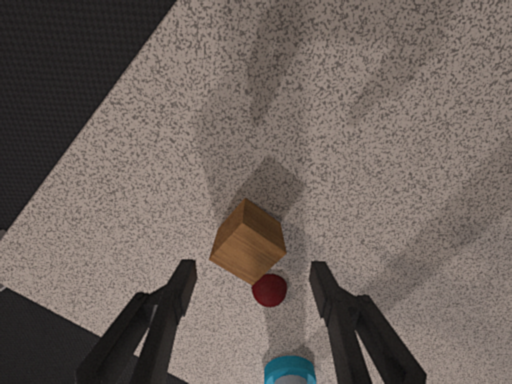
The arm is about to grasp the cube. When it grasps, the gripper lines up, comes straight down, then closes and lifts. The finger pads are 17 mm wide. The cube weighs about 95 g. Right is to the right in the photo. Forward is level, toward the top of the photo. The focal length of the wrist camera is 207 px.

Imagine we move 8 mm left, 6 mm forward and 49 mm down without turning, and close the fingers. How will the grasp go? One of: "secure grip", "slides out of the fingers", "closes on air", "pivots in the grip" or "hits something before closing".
slides out of the fingers

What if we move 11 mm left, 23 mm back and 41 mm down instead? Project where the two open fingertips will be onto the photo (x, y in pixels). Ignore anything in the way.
(199, 255) and (285, 256)

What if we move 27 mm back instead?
(200, 296) and (306, 297)

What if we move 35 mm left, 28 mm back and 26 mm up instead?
(136, 331) and (260, 333)

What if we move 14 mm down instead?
(201, 254) and (305, 256)

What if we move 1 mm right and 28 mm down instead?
(207, 243) and (302, 244)

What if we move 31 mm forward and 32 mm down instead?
(202, 207) and (304, 209)

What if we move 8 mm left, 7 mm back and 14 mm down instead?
(191, 261) and (293, 263)
